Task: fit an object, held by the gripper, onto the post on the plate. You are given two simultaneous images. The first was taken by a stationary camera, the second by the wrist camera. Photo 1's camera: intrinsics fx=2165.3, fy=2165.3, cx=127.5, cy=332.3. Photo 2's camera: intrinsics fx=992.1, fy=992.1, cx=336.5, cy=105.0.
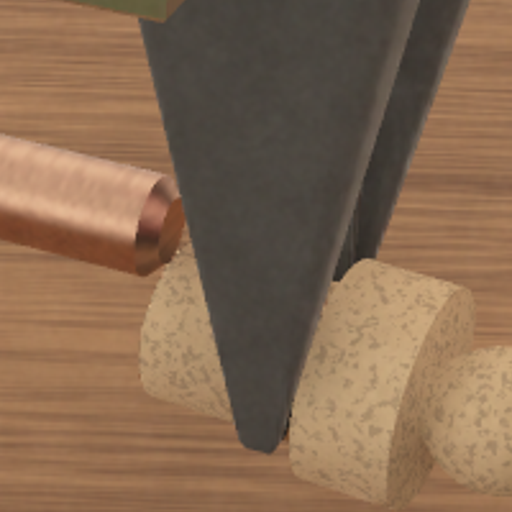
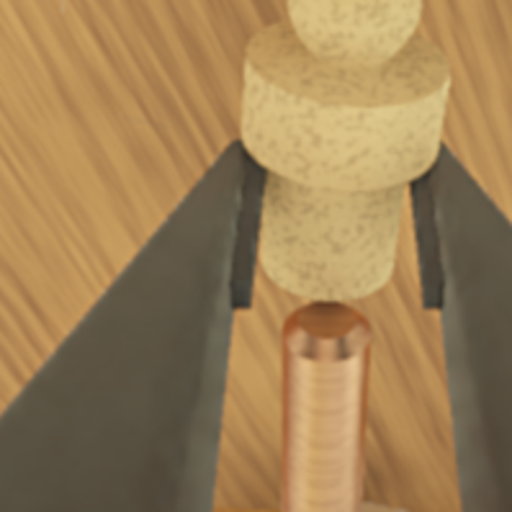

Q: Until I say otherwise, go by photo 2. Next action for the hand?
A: Tilt the object's rear end 4 deg left, pivoting on its leading end. Move the object 11.2 mm towards the camera. Then slide it straight on.
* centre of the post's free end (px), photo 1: (172, 230)
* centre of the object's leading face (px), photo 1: (174, 318)
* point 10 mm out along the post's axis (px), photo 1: (258, 252)
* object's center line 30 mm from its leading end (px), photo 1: (428, 398)
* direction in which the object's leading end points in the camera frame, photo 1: [-0.88, -0.28, 0.37]
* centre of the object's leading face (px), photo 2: (326, 258)
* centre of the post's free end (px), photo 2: (327, 318)
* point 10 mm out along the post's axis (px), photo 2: (329, 255)
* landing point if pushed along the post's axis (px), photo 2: (326, 262)
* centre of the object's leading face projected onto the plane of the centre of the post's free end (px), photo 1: (168, 316)
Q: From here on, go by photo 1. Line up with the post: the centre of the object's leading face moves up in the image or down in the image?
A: up
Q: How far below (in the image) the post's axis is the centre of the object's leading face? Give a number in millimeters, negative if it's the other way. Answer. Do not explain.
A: +9.2
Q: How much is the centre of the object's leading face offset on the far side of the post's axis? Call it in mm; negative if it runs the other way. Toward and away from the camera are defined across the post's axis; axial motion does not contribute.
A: +6.5
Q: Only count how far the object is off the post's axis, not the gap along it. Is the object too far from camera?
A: Yes
